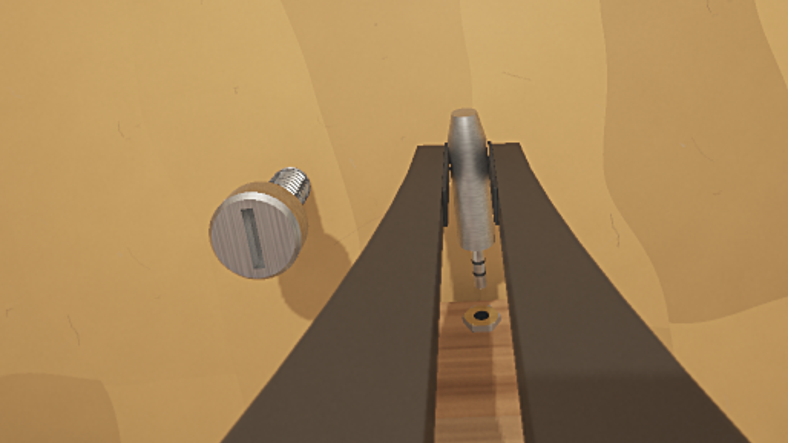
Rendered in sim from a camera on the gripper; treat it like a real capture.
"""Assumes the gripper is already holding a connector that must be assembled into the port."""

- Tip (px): (480, 286)
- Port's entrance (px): (481, 315)
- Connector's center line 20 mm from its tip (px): (474, 220)
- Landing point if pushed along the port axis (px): (483, 316)

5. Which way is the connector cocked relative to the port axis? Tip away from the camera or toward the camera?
Away

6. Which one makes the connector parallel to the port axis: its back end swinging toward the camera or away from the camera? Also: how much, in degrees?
5° away

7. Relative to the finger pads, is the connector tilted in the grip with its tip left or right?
Right
